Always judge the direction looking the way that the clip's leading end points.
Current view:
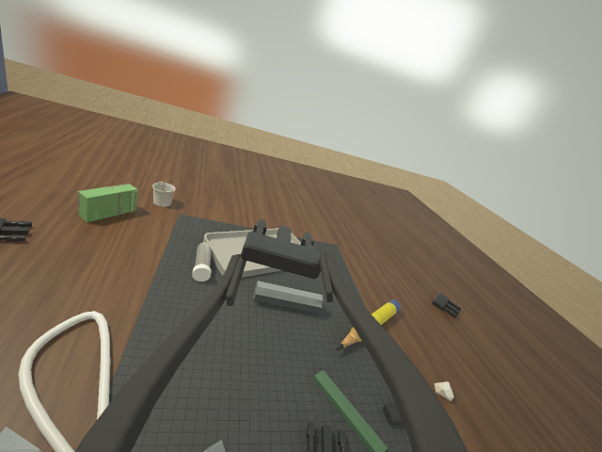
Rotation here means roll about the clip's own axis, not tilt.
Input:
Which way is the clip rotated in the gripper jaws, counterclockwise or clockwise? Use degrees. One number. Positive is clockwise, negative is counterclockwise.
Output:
20
